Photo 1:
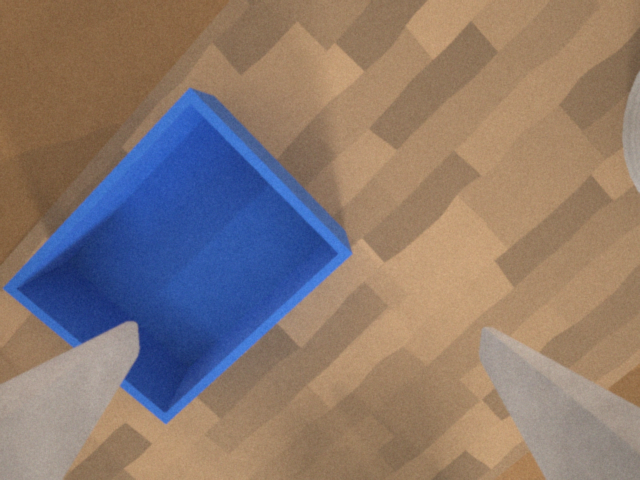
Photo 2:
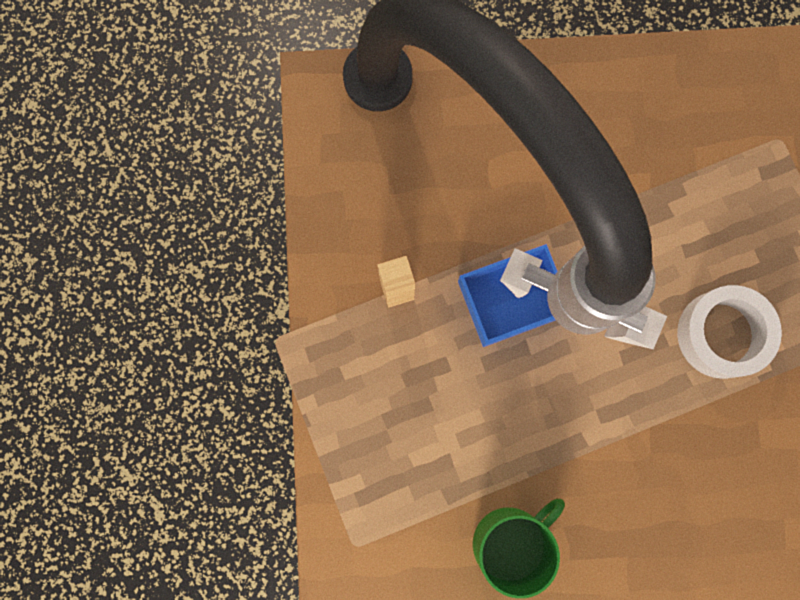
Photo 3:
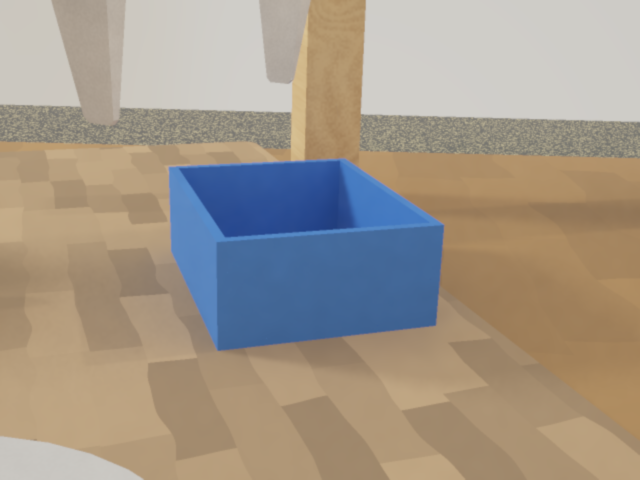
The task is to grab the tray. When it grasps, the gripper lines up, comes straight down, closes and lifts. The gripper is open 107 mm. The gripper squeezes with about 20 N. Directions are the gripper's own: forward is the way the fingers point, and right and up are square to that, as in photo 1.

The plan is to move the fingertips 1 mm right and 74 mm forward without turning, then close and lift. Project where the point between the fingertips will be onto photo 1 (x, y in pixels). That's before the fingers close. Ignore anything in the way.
[313, 268]

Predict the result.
It's held firmly, and lifts cleanly.

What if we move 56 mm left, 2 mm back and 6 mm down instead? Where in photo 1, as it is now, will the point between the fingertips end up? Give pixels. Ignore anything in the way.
[129, 356]

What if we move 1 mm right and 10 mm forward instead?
[313, 326]

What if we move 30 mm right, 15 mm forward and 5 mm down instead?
[396, 335]

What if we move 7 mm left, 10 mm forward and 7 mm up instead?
[291, 305]

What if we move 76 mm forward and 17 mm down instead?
[311, 301]

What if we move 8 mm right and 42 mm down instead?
[331, 454]

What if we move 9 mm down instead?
[309, 366]

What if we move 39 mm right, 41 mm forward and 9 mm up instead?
[410, 273]
